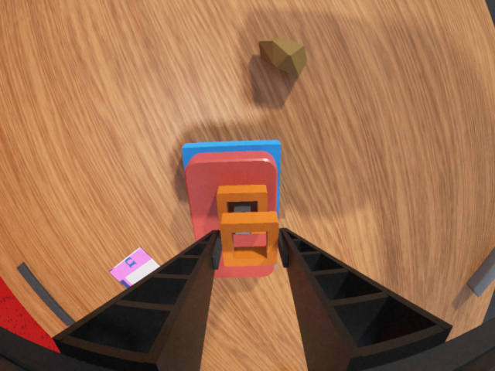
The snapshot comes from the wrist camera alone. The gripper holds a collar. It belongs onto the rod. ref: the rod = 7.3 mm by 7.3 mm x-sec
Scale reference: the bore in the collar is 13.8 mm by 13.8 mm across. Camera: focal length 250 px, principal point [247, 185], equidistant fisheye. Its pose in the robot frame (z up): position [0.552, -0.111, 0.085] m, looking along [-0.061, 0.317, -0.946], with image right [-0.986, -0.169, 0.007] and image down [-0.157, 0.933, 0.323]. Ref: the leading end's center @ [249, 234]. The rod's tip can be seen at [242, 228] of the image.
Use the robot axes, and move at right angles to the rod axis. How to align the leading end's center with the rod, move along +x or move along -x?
+x
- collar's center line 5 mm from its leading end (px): [249, 241]
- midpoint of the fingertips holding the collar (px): [249, 234]
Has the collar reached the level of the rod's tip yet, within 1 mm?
yes
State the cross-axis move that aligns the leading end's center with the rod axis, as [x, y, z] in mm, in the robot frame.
[3.4, -2.3, 0.4]
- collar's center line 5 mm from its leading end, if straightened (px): [249, 241]
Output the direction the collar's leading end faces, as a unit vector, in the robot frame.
[0.03, -0.12, -0.99]
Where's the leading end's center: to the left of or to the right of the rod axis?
right
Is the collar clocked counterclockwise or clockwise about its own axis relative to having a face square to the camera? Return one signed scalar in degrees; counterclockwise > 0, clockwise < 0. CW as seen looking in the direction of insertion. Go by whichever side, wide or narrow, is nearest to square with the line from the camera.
0
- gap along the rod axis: 0.2 mm
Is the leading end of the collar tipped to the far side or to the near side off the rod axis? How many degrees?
0°
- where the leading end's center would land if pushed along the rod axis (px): [249, 233]
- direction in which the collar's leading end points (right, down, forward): [-0.01, -0.44, 0.90]
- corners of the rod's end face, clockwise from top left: [234, 222], [249, 221], [250, 234], [235, 234]
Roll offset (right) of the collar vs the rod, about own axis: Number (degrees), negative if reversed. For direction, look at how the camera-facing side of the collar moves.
0
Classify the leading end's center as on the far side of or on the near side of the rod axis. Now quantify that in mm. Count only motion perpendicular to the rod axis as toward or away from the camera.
far side, 2.9 mm
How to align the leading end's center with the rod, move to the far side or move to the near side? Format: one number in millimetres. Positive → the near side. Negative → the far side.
2.9
